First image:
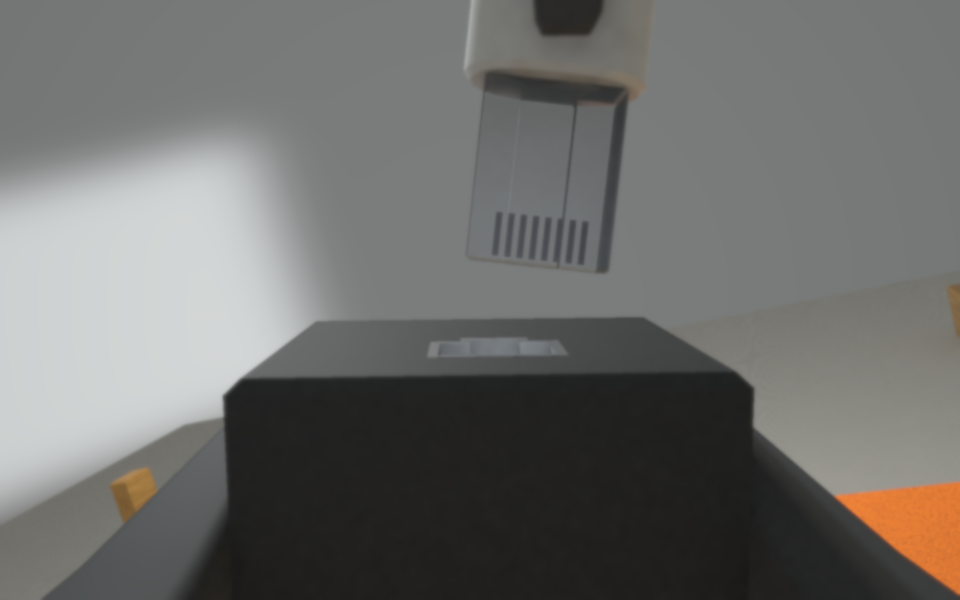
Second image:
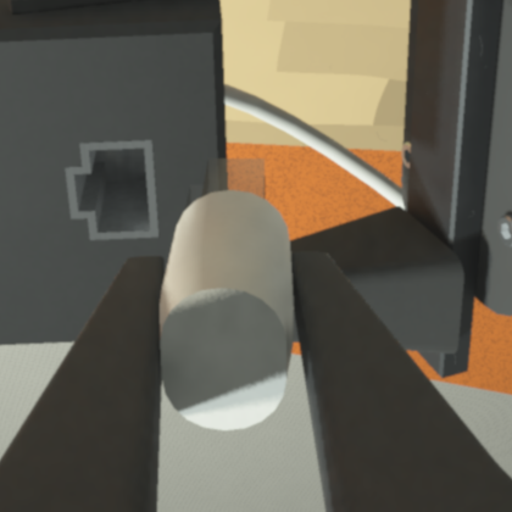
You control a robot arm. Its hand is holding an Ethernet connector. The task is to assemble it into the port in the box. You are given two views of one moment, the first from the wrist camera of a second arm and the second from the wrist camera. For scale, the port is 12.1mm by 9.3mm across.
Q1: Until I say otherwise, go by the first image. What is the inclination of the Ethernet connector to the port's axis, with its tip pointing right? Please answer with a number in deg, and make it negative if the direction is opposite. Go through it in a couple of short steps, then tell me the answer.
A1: Tip at (533,266)
10 mm back along its center line: (547,148)
If it were straight, that would be at (533,146)
The difference has a component of 13.5 px right
At about 11.95 px/mm, that's 13.5 / 11.95 = 1.1 mm
Its back end leans asin(1.1 / 10) = 6° that way, so its tip points left
Final answer: -6

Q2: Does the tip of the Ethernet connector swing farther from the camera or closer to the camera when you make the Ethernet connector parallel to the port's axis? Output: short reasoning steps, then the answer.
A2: Tip at (533,266)
10 mm back along its center line: (547,148)
If it were straight, that would be at (533,146)
The difference has a component of 0.8 px farther from the camera
At about 1.06 px/mm, that's 0.8 / 1.06 = 0.8 mm
Its back end leans asin(0.8 / 10) = 5° that way, so its tip points closer to the camera
Final answer: farther

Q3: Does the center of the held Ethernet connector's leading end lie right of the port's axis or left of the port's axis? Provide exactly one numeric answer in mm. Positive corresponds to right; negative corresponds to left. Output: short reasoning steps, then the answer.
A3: Tip at (533,266), port at (496,348)
Gap along the axis ≈ 9.7 mm
Pushed straight in, it lands at (534,378)
Its miss has a component of 37.4 px right
Scale that way ≈ 10.44 px/mm
Offset = 37.4 / 10.44 = 3.6 mm
Final answer: 3.6

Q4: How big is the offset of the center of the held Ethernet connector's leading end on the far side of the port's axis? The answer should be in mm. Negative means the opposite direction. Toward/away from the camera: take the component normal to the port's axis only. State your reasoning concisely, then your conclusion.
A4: The first image: tip at (533,266), port at (496,348)
The second image: tip at (236,203), port at (120,191)
Let g be the gap along the axis, d the offset away from the first image's camera, and s the offset to the right in the first image
s ≈ 3.6 mm
In the first image it looks 7.0 mm out along the axis: 0.98 g + 0.18 d = 7.0
In the second image it looks 14.0 mm across the axis (right is positive): -0.99 d - 0.14 s = 14.0
Solving: g = 9.8 mm, d = -14.7 mm
Final answer: -14.7

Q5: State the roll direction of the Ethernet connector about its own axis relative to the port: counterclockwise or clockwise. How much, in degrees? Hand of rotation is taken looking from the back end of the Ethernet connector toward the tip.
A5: clockwise, 1 deg

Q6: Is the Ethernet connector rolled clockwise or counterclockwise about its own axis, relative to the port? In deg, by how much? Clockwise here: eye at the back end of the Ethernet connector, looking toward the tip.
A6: clockwise, 1 deg
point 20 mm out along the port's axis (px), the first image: (494,156)
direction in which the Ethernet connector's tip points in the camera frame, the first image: [-0.11, 0.99, 0.04]
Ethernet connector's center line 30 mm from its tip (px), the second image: (226,327)
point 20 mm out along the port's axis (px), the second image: (107,274)
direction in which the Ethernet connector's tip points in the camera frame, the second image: [0.06, -0.31, 0.95]
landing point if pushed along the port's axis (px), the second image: (233,168)
